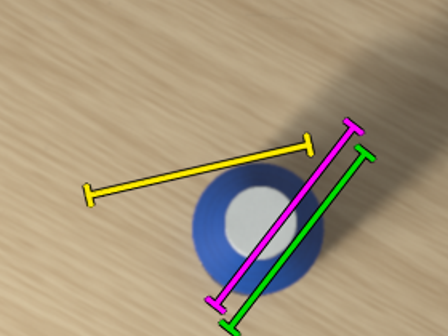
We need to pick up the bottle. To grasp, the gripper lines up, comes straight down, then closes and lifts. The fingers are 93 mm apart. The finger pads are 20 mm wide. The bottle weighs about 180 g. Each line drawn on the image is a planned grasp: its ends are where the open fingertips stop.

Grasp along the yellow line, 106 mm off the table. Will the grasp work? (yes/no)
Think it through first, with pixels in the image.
Open fingertips: (88, 195) and (308, 144)
Way in: clear.
Between the pads: nothing. They close 4 mm to the side of it.
Answer: no
